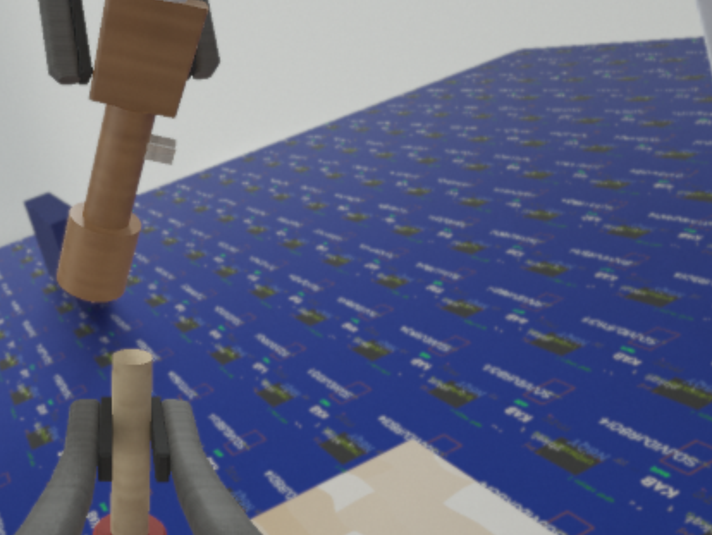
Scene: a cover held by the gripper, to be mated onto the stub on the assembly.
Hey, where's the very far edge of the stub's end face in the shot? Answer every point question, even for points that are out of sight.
(131, 349)

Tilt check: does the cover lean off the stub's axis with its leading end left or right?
Left

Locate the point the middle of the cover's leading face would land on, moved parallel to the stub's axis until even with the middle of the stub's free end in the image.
(90, 293)

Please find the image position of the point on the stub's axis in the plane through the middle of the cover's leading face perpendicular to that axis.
(132, 343)

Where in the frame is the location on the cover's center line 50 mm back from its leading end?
(147, 40)

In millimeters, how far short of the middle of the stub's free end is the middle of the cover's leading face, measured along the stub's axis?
2.3 mm

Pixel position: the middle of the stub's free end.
(132, 356)

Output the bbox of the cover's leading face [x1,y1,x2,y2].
[56, 264, 124, 303]

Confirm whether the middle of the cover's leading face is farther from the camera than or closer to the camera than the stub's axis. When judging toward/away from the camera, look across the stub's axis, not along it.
Farther

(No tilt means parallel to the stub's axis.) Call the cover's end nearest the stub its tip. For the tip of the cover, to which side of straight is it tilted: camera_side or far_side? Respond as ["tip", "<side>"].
["tip", "far_side"]

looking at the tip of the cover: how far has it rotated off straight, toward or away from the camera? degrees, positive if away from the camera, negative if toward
+14°

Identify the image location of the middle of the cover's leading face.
(90, 283)
